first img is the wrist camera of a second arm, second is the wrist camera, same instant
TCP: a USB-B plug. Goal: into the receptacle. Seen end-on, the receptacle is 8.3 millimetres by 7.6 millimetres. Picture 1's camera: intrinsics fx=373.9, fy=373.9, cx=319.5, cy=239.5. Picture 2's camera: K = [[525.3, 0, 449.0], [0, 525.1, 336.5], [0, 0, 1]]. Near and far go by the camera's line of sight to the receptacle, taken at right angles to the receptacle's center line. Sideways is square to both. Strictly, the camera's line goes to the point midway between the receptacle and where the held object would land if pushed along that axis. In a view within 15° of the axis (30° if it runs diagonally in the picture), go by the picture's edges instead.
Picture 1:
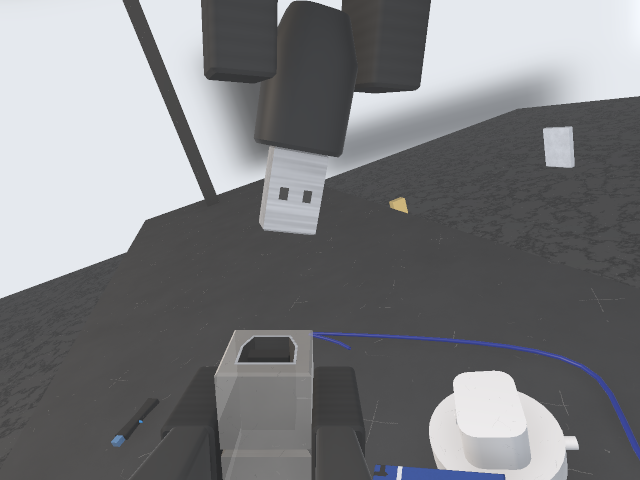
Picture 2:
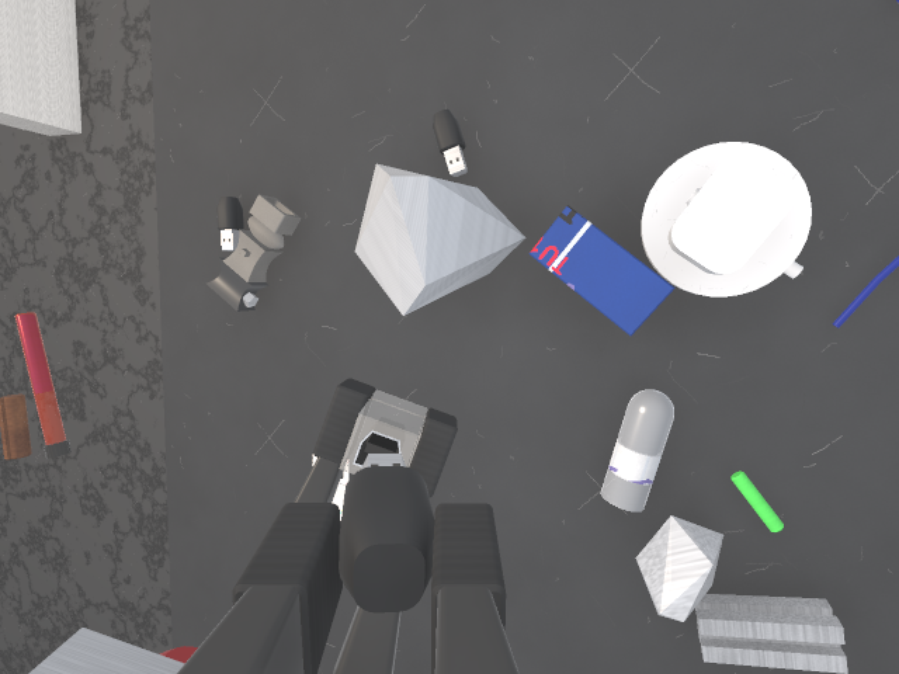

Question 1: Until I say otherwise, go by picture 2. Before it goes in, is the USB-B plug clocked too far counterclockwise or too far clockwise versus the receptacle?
counterclockwise
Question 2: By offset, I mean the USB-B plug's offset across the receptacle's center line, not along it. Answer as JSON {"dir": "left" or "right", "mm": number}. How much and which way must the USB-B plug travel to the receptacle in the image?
{"dir": "left", "mm": 2.3}
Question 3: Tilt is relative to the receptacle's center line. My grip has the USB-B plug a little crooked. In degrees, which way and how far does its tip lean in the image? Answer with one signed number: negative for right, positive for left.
10°
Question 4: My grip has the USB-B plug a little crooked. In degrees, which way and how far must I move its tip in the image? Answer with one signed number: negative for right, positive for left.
-10°
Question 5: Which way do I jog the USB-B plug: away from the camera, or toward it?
away
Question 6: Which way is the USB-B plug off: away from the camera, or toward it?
toward
